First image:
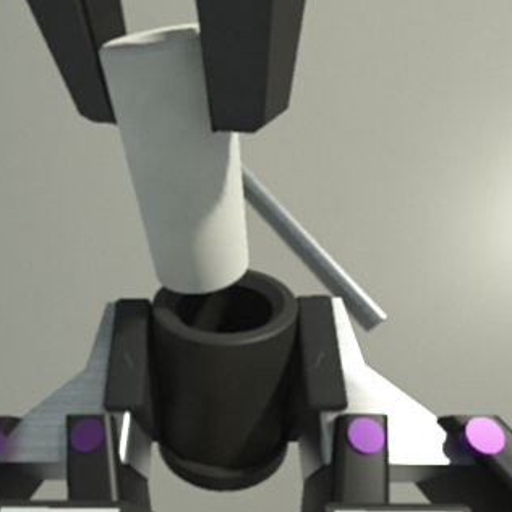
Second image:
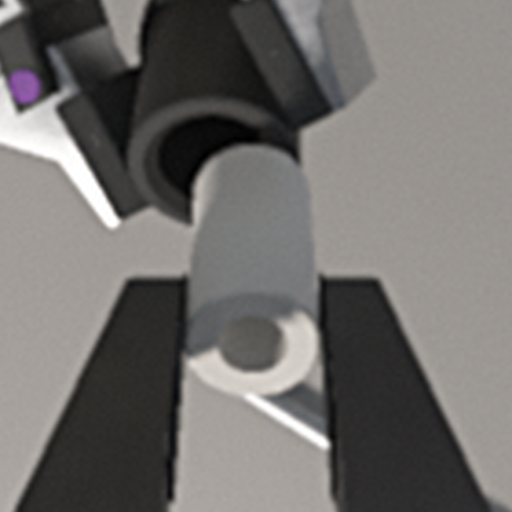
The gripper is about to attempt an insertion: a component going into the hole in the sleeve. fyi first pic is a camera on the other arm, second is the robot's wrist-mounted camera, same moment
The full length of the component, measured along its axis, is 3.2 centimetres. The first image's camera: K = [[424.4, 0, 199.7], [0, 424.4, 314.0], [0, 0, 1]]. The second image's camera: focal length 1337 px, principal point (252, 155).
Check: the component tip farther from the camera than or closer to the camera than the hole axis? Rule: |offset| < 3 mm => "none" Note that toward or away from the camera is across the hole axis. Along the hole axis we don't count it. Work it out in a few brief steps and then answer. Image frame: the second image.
The second image: tip at (252, 196), hole at (214, 168)
The first image: tip at (201, 264), hole at (224, 298)
Let g be the gap along the axis, d the offset away from the second image's camera, and s the offset to the right in the second image
s ≈ 5.3 mm
In the second image it looks 3.2 mm out along the axis: 0.64 g + 0.76 d - 0.02 s = 3.2
In the first image it looks 5.5 mm out along the axis: 0.86 g + 0.42 d + 0.3 s = 5.5
Solving: g = 4.1 mm, d = 0.9 mm
So: none
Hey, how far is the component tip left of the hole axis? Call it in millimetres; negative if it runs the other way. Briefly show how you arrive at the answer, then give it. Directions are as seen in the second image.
Tip at (252, 196), hole at (214, 168)
Gap along the axis ≈ 4.1 mm
Pushed straight in, it lands at (253, 175)
Its miss has a component of 39.6 px right
Scale that way ≈ 7.47 px/mm
Offset = 39.6 / 7.47 = 5.3 mm
So: -5.3
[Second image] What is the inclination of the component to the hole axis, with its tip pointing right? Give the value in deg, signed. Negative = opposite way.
-1
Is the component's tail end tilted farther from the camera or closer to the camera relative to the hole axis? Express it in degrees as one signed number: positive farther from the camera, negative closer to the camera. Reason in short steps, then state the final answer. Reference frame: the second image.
If it were straight, the component would be seen about 41° from end-on
It's seen about 31° from end-on
Its tail end leans 41 - 31 = 10° closer to the camera, so its tip points farther from the camera
So: -10
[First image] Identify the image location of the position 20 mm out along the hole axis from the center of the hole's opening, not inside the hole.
(226, 171)
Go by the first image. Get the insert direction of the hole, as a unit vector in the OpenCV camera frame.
[0.02, 0.84, 0.55]
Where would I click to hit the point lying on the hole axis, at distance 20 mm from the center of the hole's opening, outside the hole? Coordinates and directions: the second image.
(205, 273)
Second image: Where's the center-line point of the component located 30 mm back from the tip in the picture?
(252, 335)
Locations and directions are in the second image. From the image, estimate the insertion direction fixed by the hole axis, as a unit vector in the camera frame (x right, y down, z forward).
[0.03, -0.63, 0.77]
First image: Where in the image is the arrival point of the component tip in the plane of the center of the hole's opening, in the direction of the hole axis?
(201, 286)
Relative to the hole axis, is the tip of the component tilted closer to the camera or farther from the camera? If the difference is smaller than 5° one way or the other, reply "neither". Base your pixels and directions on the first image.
Farther
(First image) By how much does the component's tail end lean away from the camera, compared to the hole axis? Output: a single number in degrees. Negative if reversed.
-7
